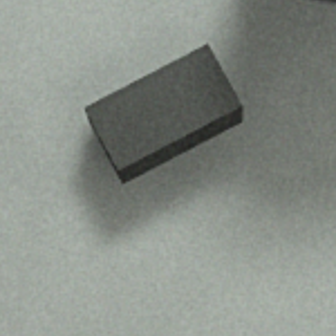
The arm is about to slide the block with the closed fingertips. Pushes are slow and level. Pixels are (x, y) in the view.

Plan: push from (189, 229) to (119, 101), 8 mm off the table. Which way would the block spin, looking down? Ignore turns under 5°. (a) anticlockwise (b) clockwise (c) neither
b
